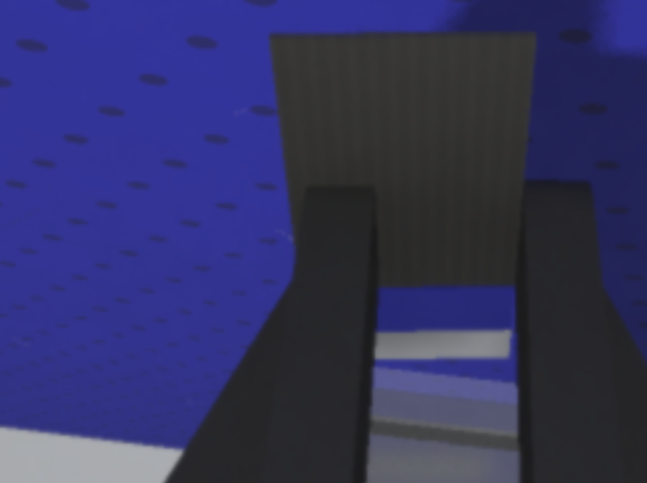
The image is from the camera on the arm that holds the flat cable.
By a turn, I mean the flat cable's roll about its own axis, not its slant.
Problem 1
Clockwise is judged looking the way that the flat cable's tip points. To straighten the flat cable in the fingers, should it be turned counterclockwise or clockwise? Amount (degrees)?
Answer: Clockwise, 2.5°
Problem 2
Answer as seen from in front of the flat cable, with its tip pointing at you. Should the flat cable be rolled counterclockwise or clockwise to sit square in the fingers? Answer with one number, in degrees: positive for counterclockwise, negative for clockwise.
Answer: 2.5
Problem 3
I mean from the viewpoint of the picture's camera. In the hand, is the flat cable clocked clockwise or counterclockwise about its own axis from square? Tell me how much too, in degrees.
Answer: Counterclockwise, 2.5°
